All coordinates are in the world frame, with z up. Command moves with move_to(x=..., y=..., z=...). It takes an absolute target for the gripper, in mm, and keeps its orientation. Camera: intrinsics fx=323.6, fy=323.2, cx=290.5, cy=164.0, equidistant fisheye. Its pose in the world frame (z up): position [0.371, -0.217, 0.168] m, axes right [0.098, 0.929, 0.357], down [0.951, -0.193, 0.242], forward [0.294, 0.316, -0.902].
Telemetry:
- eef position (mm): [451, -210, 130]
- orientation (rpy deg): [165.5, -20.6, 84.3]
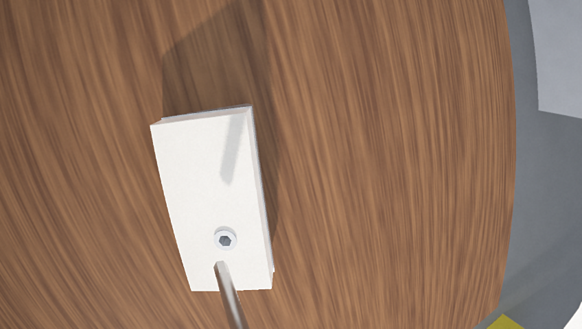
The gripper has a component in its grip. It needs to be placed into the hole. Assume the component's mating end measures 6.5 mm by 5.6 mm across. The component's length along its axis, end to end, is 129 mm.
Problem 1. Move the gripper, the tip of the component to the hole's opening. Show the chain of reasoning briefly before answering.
Now at [451, -210, 130]
Move by [-2, 6, -17]
x: 451 - 2 = 449
y: -210 + 6 = -204
z: 130 - 17 = 113
Answer: move_to(x=449, y=-204, z=113)
